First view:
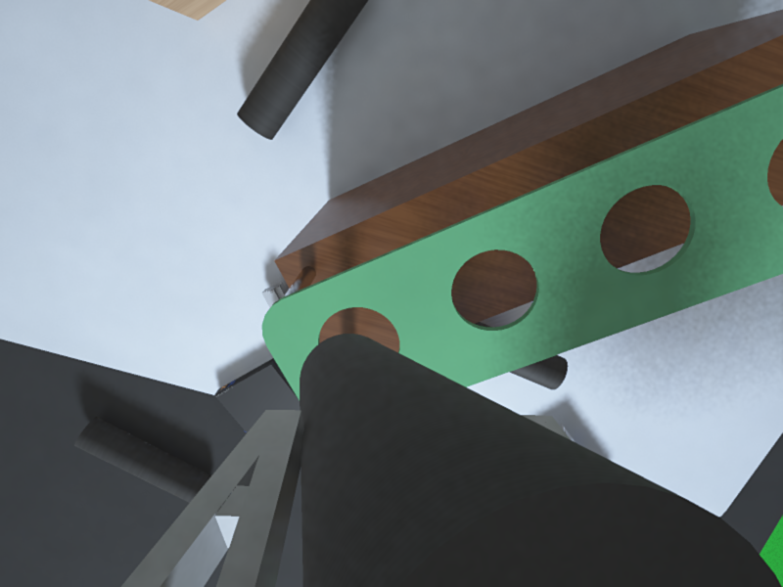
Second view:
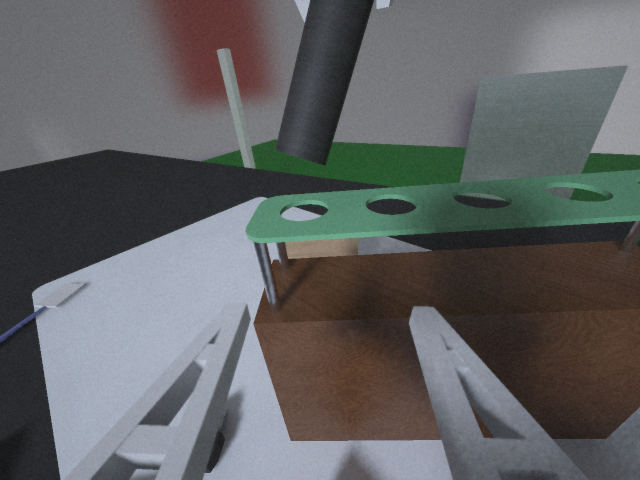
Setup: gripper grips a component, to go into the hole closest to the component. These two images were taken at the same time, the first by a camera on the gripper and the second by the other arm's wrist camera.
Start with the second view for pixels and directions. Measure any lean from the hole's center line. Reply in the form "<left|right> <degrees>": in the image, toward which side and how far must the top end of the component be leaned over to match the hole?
left 22.7
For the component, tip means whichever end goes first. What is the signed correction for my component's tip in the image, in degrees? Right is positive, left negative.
22.7°
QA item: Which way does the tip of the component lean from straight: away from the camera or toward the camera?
The tip leans 12.2° toward the camera.
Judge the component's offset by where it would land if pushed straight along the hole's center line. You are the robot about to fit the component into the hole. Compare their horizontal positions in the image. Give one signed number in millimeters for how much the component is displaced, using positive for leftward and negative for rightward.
-1.2 mm
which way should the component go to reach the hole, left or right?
left
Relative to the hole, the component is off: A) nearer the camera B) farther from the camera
B
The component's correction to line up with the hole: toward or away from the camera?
Toward
